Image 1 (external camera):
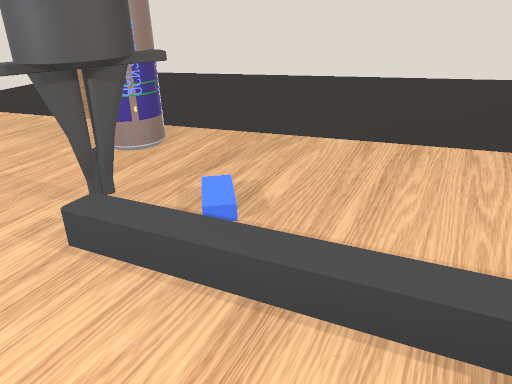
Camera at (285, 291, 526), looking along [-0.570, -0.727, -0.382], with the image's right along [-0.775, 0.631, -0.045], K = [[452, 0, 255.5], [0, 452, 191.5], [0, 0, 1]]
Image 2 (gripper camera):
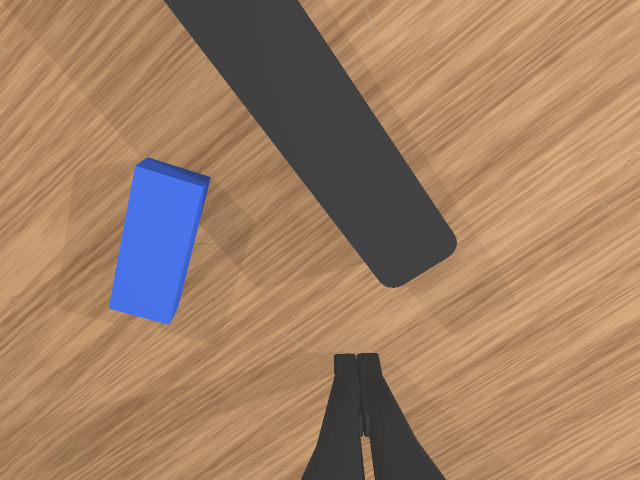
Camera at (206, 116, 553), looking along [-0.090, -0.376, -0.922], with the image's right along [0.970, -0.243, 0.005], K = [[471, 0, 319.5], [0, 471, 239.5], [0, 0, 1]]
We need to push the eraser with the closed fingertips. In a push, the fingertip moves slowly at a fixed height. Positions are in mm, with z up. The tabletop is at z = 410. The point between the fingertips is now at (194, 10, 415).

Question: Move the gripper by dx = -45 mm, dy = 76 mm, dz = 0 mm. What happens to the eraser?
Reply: It slides, and turns counterclockwise by about 40° (seen from above).
